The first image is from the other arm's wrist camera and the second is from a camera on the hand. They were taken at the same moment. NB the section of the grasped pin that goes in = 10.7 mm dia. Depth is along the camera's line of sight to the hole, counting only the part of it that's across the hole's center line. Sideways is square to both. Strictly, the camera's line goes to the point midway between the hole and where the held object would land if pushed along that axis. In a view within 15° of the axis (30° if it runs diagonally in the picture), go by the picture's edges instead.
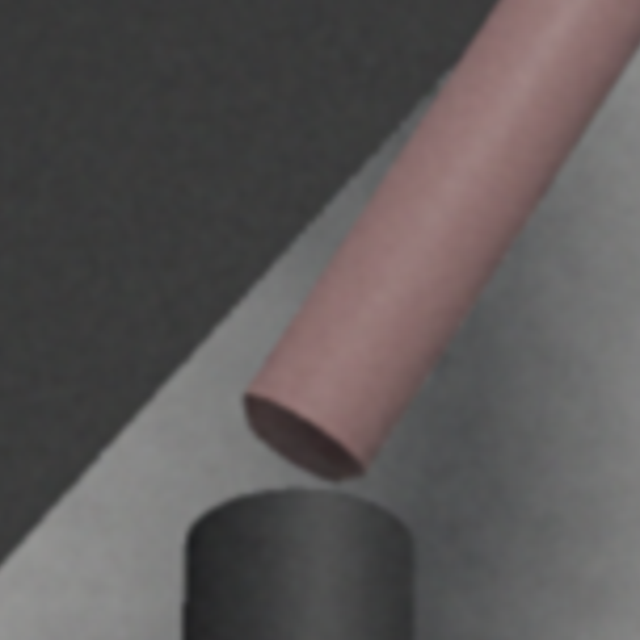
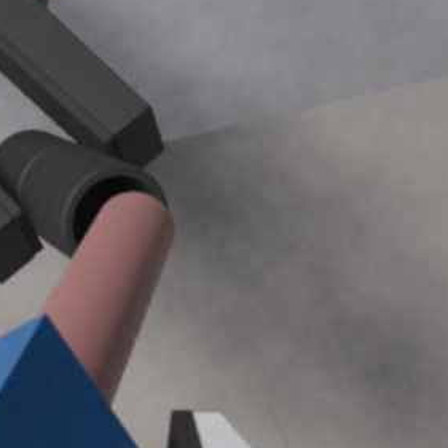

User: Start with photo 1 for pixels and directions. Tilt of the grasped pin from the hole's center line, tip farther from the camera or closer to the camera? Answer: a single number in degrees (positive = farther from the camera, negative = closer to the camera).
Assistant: 15
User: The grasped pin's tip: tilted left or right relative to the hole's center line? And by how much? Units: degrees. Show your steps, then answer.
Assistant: Tip at (294,450)
30 mm back along its center line: (508,120)
If it were straight, that would be at (299,111)
The difference has a component of 204.5 px right
At about 13.24 px/mm, that's 204.5 / 13.24 = 15.4 mm
Its rear end leans asin(15.4 / 30) = 31° that way, so its tip points left
So: left, 31 degrees
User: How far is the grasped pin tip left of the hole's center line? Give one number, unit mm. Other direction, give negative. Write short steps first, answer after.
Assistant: Tip at (294,450), hole at (299,541)
Gap along the axis ≈ 7.0 mm
Pushed straight in, it lands at (292,536)
Its miss has a component of 7.4 px left
Scale that way ≈ 13.94 px/mm
Offset = 7.4 / 13.94 = 0.5 mm
So: 0.5
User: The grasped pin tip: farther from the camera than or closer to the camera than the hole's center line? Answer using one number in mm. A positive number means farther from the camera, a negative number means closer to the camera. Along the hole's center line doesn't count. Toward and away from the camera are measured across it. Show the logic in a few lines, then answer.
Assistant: Photo 1: tip at (294,450), hole at (299,541)
Photo 2: tip at (137,226), hole at (116,221)
Let g be the gap along the axis, d the offset away from photo 1's camera, and s the offset to the right in photo 1
s ≈ -0.5 mm
In photo 1 it looks 6.6 mm out along the axis: 0.88 g - 0.47 d = 6.6
In photo 2 it looks 2.7 mm out along the axis: 0.44 g + 0.83 d - 0.36 s = 2.7
Solving: g = 7.1 mm, d = -0.7 mm
So: -0.7
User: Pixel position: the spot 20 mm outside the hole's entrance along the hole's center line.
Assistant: (303,305)
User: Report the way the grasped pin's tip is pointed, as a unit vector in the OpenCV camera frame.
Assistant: [-0.52, 0.84, -0.14]
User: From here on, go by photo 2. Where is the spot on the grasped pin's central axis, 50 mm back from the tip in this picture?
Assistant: (45,414)
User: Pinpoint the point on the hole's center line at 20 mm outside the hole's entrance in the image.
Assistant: (179,255)
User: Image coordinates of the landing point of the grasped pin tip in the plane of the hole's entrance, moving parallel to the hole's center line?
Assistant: (117,215)
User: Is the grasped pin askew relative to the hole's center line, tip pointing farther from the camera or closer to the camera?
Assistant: farther
